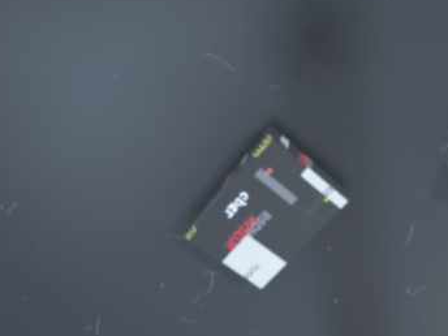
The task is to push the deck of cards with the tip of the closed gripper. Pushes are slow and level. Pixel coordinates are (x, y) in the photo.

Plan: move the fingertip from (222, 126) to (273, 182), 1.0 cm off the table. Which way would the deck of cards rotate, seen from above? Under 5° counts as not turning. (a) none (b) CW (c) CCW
b
